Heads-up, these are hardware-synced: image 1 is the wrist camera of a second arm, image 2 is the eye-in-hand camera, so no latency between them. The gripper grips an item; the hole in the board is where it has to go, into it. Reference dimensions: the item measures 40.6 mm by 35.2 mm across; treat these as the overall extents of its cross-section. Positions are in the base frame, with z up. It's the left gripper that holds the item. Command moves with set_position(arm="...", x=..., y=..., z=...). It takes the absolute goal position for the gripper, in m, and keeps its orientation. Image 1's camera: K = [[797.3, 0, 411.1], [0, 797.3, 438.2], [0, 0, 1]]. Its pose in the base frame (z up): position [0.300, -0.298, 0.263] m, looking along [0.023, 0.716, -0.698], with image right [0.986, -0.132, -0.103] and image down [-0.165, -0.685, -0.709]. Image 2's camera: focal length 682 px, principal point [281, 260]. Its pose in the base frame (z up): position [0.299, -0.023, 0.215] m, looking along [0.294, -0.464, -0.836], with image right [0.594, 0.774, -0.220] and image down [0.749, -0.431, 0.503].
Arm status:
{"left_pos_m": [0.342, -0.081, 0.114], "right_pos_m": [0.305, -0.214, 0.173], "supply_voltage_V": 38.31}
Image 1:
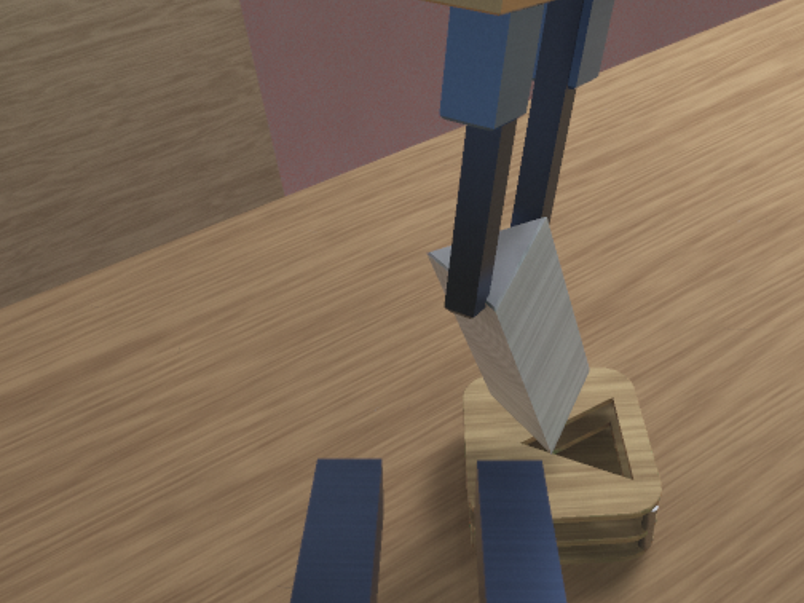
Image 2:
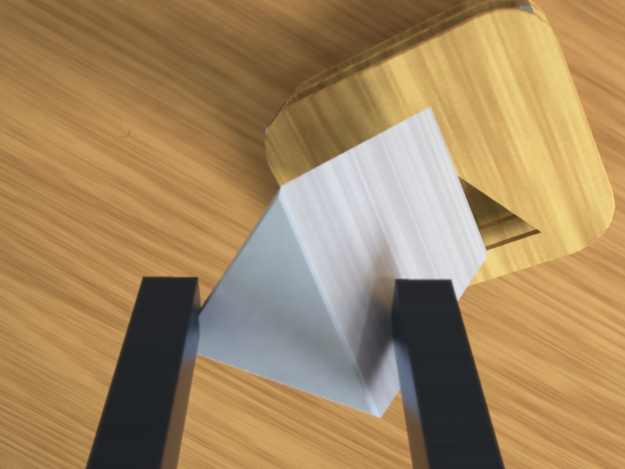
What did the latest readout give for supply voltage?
38.31 V

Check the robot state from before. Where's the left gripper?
[0.342, -0.081, 0.114]

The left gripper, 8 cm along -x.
set_position(arm="left", x=0.262, y=-0.081, z=0.114)
